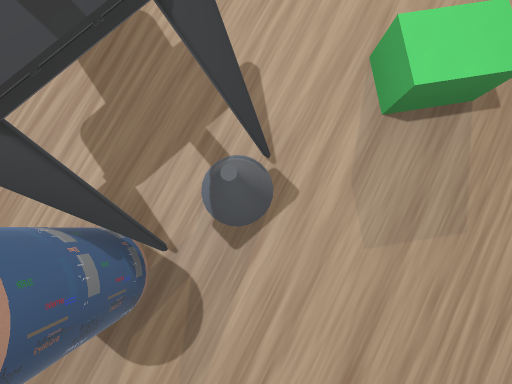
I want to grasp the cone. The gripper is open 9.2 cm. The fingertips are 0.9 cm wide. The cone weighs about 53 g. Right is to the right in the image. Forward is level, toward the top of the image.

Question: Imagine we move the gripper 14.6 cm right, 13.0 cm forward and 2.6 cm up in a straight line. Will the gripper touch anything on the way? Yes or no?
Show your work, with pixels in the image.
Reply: Path of the gripper's tip: [217, 200] to [435, 1]
Height above the table: 1.0 cm to 3.5 cm
After 4.0 cm, a finger hits the cone at [208, 205].
Answer: Yes
